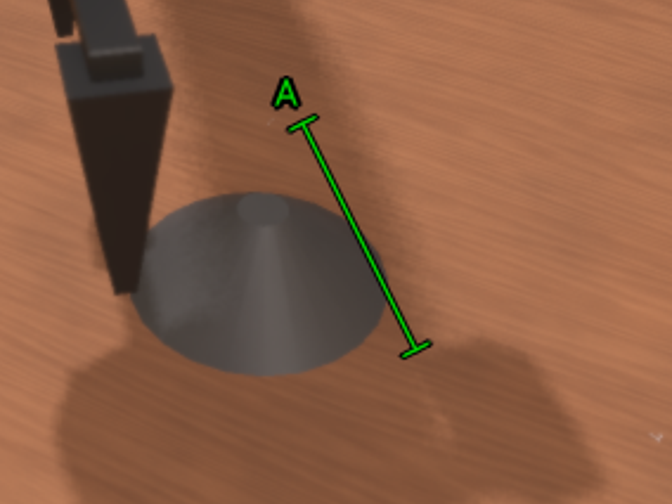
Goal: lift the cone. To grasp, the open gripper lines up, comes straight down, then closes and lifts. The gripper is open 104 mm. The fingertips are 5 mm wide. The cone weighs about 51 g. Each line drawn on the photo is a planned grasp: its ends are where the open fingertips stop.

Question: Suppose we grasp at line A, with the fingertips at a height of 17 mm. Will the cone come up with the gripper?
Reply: No.
